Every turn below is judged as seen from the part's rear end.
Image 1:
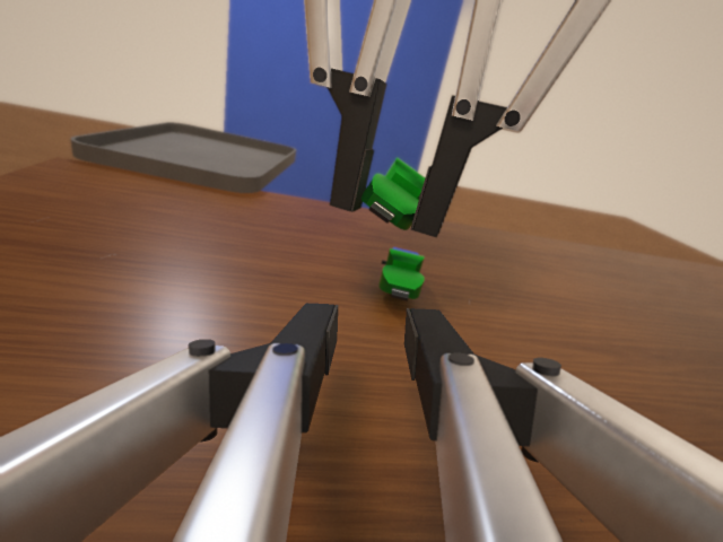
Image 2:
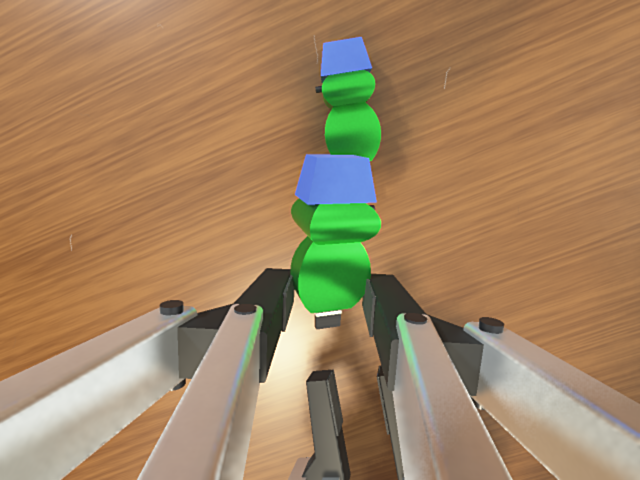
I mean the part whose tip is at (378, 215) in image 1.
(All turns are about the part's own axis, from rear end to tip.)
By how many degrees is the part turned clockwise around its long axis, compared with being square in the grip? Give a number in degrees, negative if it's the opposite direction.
-20
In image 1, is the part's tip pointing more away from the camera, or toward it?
toward
